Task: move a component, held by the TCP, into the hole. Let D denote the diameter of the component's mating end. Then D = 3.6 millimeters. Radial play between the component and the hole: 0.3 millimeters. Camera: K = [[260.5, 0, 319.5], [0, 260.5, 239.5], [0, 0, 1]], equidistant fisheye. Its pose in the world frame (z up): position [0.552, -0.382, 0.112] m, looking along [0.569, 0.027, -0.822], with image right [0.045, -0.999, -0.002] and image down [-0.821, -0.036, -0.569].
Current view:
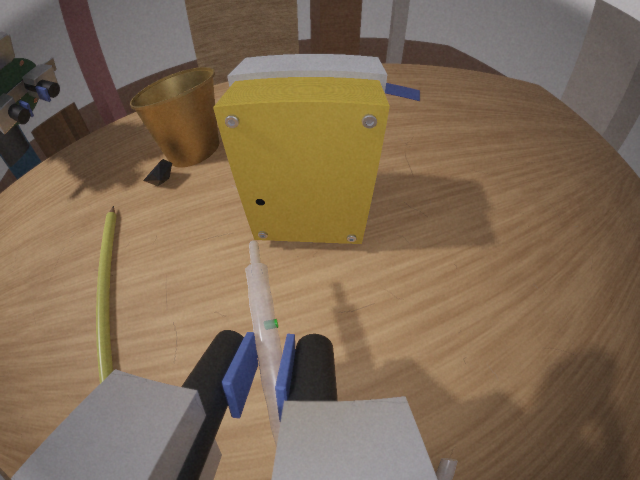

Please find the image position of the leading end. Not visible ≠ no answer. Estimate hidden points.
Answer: x=253, y=242
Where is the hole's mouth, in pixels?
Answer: x=260, y=202
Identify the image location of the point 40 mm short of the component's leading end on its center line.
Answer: x=268, y=349
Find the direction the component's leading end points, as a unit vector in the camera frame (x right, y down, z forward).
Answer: [-0.24, -0.79, 0.57]
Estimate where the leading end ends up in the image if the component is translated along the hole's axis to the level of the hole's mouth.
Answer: x=262, y=203
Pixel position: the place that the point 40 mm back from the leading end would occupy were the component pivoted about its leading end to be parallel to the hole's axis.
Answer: x=232, y=351
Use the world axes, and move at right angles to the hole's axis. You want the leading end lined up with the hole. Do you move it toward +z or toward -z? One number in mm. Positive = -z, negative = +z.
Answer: -0.8
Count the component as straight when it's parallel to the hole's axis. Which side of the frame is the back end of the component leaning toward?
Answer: Right
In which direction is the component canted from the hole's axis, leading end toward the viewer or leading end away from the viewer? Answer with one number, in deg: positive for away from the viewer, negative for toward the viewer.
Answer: 6
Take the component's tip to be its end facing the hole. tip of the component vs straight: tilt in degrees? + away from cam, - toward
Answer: +6°
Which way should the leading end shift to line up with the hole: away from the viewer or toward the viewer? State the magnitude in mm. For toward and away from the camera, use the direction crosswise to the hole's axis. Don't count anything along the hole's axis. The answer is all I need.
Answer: toward, 0.4 mm
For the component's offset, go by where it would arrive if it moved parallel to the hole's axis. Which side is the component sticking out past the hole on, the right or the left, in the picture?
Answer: right
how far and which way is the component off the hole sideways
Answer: 1.2 mm right
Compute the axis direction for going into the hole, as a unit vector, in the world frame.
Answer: [1.00, 0.00, 0.00]
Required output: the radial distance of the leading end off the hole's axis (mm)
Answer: 1.2 mm
